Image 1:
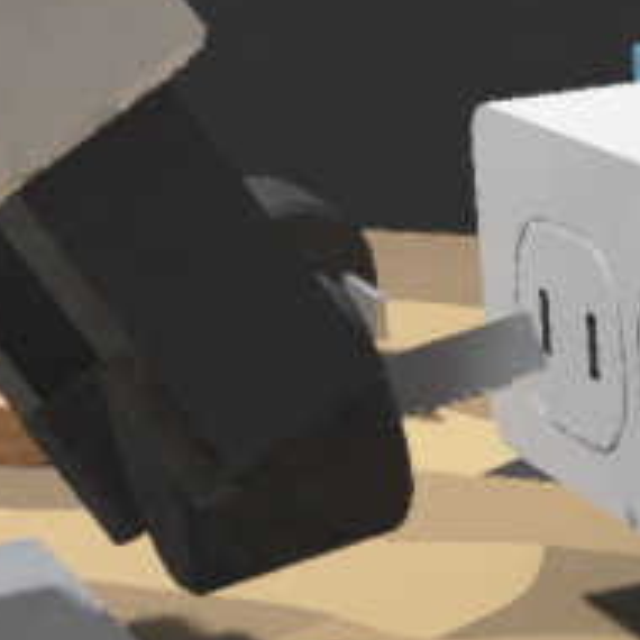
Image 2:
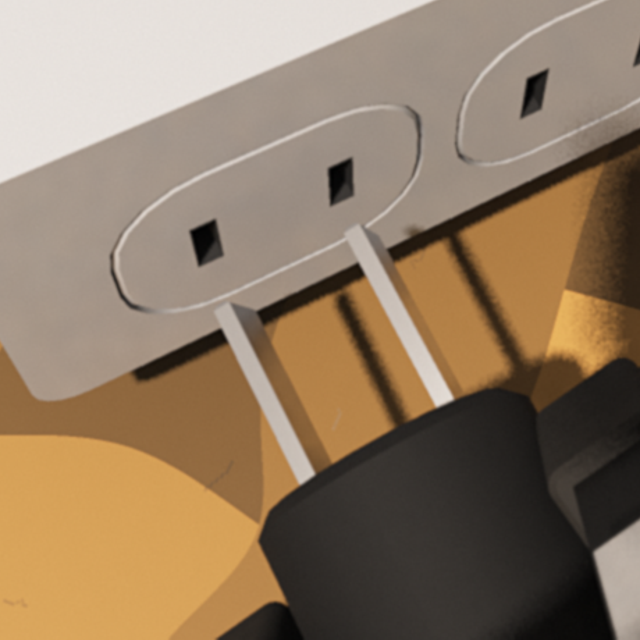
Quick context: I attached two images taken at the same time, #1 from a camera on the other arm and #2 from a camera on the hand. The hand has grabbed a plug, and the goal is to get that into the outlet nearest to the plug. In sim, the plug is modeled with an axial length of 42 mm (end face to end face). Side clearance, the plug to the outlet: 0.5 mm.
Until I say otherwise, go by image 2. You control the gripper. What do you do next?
Tilt the plug's back end 8° closer to the camera, pivoting on its tip. Roll it 21° clockwise, as seen from its back end. Shift the plug 0.7 mm right and 0.7 mm closer to the camera. Then slide it straight in.
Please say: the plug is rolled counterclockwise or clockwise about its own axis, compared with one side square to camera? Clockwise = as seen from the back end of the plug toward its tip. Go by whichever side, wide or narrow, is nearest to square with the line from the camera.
Counterclockwise
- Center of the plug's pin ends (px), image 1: (520, 348)
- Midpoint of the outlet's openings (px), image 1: (568, 334)
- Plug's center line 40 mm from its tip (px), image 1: (163, 464)
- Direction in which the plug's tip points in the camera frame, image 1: [0.90, -0.29, 0.32]
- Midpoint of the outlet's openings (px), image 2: (275, 212)
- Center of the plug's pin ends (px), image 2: (296, 268)
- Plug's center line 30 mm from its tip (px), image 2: (464, 591)
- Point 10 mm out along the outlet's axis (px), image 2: (327, 306)
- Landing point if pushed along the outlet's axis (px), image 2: (269, 219)
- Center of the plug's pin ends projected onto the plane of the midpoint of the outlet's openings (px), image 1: (566, 340)
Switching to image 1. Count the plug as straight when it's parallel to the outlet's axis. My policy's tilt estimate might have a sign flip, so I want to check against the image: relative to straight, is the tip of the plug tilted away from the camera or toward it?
The tip is tilted toward the camera.
